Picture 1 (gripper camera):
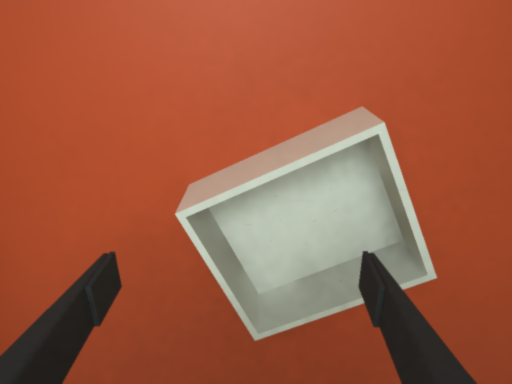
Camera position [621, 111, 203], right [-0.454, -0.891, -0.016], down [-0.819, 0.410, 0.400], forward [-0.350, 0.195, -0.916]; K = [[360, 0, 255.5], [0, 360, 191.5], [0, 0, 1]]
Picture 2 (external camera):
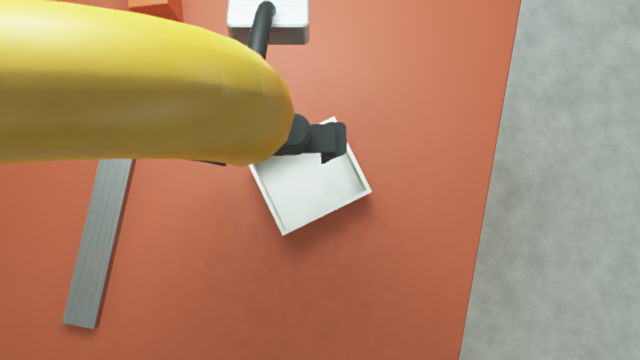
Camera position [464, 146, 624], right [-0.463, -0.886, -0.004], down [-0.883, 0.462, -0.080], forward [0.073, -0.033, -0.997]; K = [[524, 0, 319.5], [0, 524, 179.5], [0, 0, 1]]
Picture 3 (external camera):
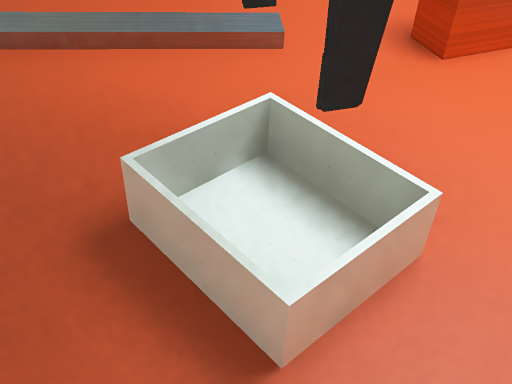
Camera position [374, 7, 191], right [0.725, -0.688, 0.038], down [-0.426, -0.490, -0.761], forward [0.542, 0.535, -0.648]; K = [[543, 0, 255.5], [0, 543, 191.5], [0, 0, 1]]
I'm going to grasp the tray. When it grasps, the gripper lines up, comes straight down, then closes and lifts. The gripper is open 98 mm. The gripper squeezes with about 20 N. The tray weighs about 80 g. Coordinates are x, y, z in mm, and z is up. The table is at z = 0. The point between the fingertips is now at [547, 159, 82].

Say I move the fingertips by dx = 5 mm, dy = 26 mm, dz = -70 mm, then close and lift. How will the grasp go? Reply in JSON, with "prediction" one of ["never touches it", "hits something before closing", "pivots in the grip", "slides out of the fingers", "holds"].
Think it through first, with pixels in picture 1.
Open fingertips: [120, 209] and [285, 208]
Their height above the table: 12 mm
Way in: clear.
The fingers overlap it by 28 mm from their tips.
Width at the pads: 11 mm
Once gripped, the pads press on it head-on.
Weight: about 80 g
Center of mass: [305, 224], 64 mm horizontally from the middle of where it's gripped
The pads can hold that.
Answer: {"prediction": "holds"}
